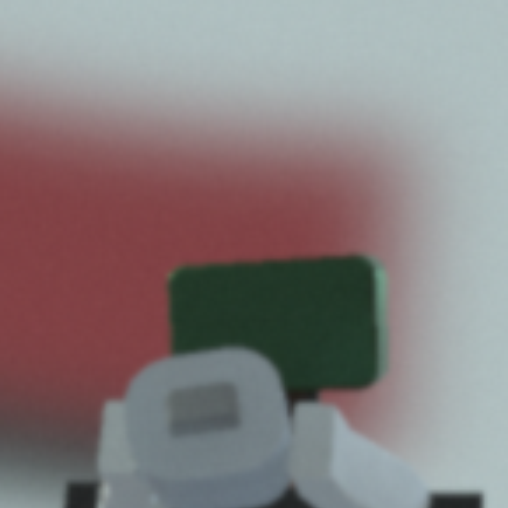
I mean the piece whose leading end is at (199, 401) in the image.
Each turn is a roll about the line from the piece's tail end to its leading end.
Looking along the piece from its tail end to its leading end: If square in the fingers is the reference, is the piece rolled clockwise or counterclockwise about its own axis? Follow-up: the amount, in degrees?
clockwise, 12 degrees
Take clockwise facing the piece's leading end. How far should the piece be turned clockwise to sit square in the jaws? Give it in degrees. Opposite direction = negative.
12
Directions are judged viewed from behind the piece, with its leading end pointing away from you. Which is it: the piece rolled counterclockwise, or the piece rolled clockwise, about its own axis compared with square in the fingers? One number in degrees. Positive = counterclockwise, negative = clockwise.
-12
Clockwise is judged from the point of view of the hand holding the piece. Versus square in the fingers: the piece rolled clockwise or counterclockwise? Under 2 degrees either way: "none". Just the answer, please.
clockwise
